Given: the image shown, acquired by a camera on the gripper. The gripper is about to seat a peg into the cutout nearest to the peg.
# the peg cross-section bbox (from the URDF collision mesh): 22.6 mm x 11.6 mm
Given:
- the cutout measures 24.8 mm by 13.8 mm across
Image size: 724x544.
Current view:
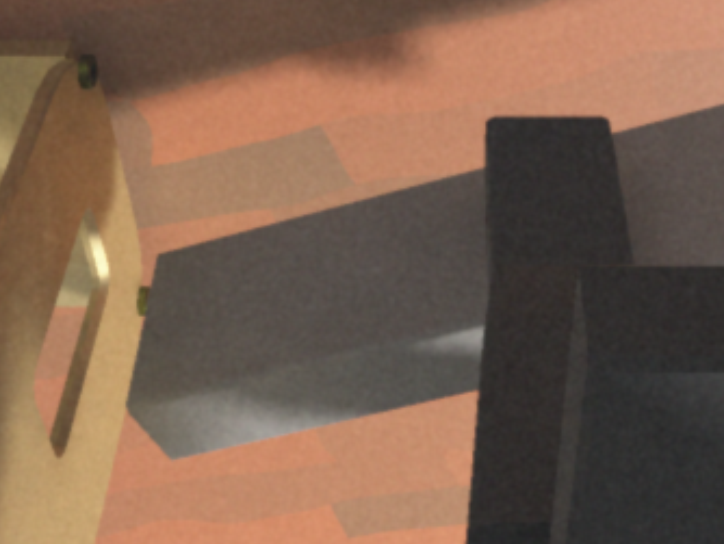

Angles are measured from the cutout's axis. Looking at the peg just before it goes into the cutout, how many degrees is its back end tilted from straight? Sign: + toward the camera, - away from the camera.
+15°
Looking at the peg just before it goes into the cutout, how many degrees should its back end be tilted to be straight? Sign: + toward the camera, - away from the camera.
-15°
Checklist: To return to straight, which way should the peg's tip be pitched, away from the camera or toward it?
The tip should be pitched 15° toward the camera.
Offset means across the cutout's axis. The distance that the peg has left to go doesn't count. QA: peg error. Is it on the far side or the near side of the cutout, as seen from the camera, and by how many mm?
Far side, 3.9 mm
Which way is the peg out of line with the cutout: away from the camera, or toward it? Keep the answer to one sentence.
It is out of line away from the camera.
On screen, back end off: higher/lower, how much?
Higher, 13°
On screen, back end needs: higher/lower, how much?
Lower, 13°
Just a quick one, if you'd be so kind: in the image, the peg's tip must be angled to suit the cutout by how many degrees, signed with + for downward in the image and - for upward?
-13°
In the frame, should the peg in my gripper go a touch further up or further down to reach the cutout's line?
up
